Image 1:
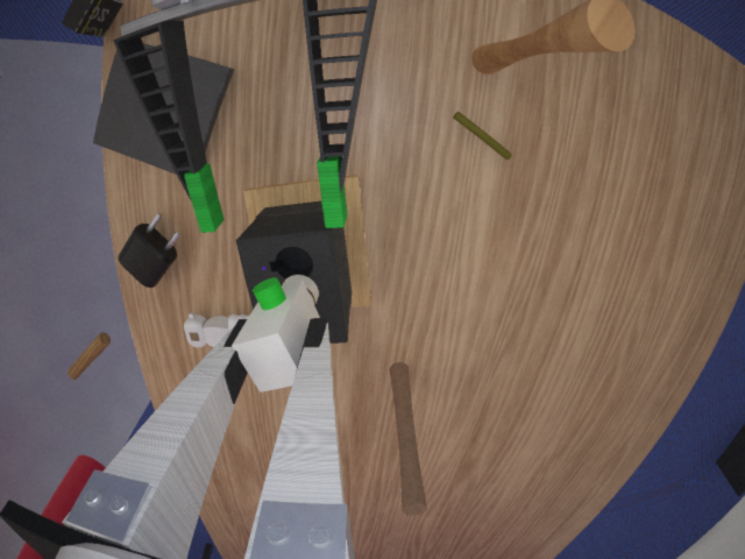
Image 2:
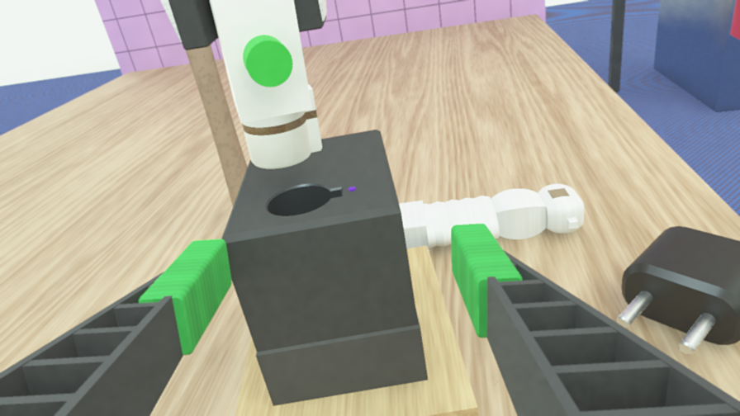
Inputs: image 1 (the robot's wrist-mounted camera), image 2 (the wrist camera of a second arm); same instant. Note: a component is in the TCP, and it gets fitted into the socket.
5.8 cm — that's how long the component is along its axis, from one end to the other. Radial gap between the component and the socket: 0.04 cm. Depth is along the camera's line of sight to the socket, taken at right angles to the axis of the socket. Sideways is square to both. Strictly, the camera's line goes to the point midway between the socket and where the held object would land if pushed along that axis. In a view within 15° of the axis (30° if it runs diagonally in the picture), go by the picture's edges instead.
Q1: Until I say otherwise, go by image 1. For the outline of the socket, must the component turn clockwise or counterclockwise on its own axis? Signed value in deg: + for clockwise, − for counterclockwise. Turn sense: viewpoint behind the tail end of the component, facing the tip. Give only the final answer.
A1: 14
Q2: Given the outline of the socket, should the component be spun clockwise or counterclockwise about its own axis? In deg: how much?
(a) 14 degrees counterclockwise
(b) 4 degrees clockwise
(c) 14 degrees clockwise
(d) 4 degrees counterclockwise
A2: c
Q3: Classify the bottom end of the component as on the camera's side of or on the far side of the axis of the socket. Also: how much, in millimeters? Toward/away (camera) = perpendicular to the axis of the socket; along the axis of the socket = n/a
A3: 6.8 mm to the far side
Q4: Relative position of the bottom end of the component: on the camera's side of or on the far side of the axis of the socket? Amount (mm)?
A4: 6.8 mm to the far side
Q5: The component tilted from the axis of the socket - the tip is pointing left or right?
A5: Right
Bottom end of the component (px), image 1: (300, 291)
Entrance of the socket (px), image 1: (293, 265)
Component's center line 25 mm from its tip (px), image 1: (288, 317)
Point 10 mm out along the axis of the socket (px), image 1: (290, 273)
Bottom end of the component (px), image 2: (282, 156)
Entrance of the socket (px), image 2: (299, 198)
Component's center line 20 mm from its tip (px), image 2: (268, 90)
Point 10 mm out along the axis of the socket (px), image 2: (291, 167)
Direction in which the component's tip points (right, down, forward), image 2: [0.11, 0.87, 0.48]
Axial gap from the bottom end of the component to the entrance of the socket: 10.3 mm
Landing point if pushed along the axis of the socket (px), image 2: (289, 187)
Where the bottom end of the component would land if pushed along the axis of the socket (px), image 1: (303, 281)
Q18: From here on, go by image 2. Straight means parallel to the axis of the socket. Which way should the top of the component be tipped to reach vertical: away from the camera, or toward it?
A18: away
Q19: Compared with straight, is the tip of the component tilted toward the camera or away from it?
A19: The tip is tilted 2° away from the camera.
